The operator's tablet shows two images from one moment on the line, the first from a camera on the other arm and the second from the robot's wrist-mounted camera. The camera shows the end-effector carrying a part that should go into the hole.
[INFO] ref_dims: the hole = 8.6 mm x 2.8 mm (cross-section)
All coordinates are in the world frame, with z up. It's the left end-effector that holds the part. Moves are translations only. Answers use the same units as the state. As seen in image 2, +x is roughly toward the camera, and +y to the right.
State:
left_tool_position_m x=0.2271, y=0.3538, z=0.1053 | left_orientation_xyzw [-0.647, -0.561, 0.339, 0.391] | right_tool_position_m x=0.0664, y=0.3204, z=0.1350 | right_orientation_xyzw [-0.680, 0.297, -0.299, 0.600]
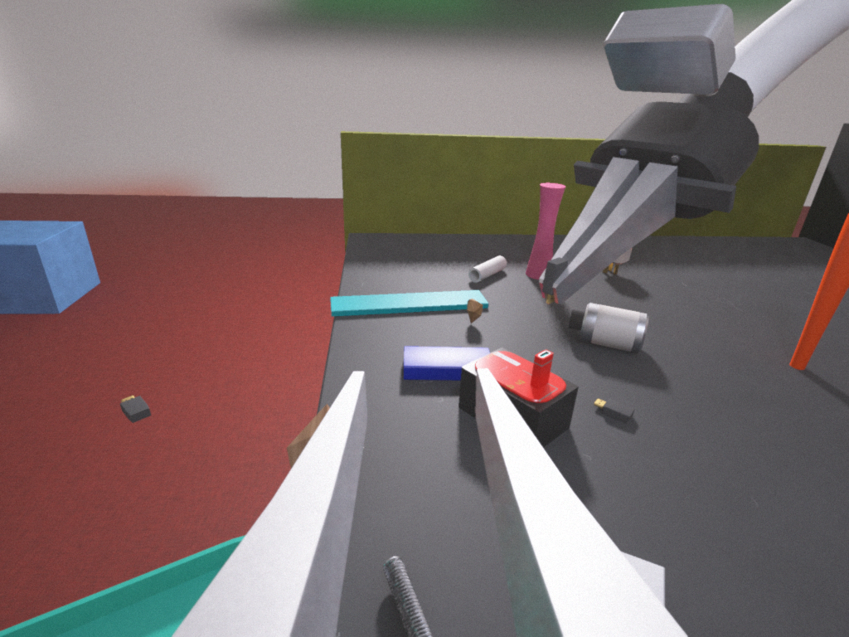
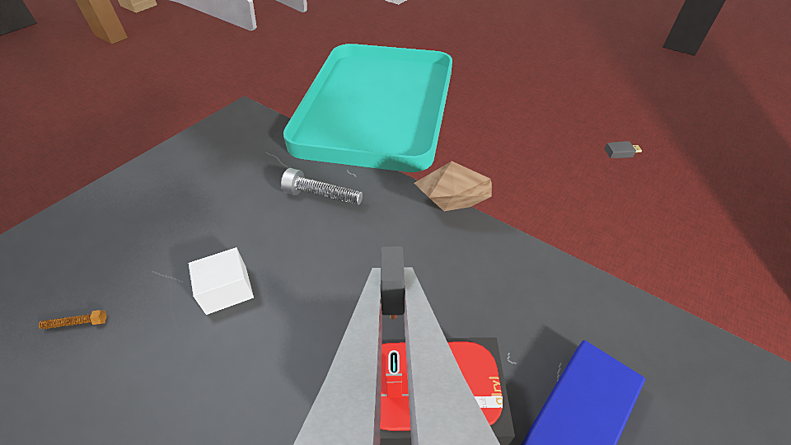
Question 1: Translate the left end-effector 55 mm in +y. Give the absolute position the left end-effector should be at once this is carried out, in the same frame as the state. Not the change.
x=0.2271, y=0.4088, z=0.1053
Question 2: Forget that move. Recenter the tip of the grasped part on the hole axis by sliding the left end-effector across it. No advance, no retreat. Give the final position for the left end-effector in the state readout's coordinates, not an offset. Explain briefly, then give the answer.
Now at x=0.2271, y=0.3538, z=0.1053
Move by x=0.0027, y=-0.0005, z=0.0000
x: 0.2271 + 0.0027 = 0.2298
y: 0.3538 - 0.0005 = 0.3533
z: 0.1053 + 0.0000 = 0.1053
Final answer: x=0.2298, y=0.3533, z=0.1053
